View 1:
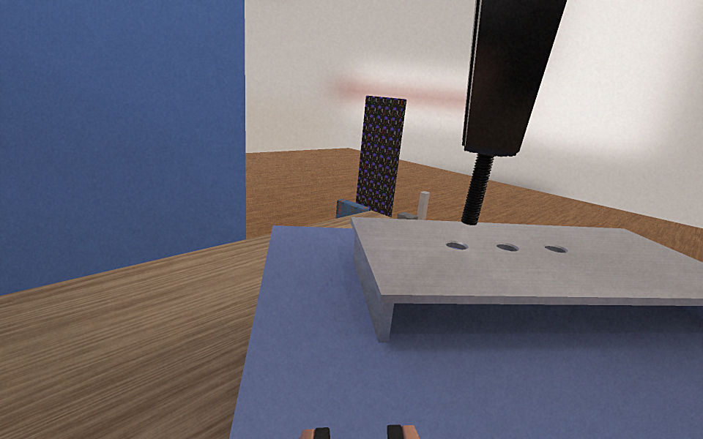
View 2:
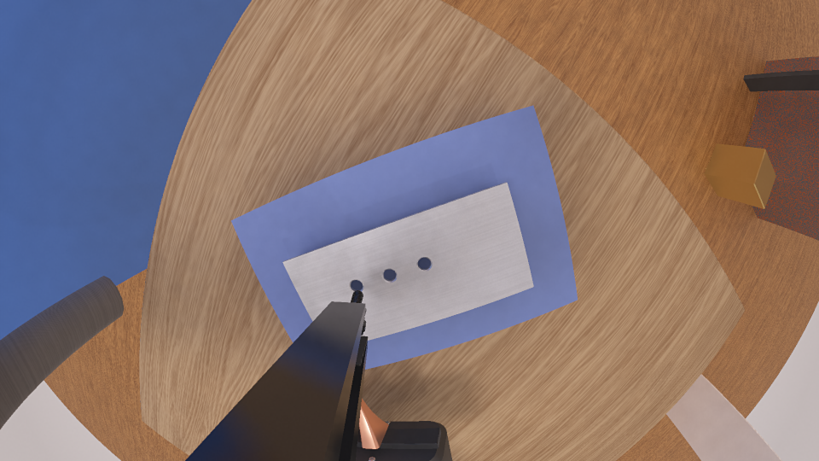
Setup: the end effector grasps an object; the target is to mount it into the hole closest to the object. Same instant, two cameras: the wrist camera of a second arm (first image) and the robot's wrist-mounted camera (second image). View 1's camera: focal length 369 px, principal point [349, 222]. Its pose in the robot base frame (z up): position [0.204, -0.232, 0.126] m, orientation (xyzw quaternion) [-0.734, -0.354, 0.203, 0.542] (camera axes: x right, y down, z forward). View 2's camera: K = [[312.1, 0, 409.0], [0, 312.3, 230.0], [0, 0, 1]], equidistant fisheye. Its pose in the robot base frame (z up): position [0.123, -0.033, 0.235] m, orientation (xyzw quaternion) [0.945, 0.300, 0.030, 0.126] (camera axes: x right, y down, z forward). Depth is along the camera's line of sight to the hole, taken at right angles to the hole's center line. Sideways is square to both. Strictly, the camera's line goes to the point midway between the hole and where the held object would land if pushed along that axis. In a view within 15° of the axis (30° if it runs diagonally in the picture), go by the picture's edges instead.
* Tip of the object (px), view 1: [468, 222]
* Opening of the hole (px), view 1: [456, 244]
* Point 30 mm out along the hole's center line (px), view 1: [472, 165]
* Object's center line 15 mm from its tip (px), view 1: [478, 182]
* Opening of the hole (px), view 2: [356, 286]
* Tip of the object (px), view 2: [358, 294]
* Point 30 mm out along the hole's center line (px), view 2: [345, 312]
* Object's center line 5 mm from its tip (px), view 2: [356, 299]
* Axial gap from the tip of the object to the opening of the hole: 9.5 mm
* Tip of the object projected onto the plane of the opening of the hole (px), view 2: [361, 287]
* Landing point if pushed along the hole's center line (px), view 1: [463, 246]

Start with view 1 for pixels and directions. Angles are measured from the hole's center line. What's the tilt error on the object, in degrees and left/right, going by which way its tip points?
2° left

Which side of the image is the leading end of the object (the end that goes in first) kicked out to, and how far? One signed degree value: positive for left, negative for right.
2°

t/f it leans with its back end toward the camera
true

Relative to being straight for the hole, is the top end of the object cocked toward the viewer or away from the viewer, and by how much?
Toward the viewer, 3°

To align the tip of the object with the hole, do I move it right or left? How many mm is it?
2.7 mm left
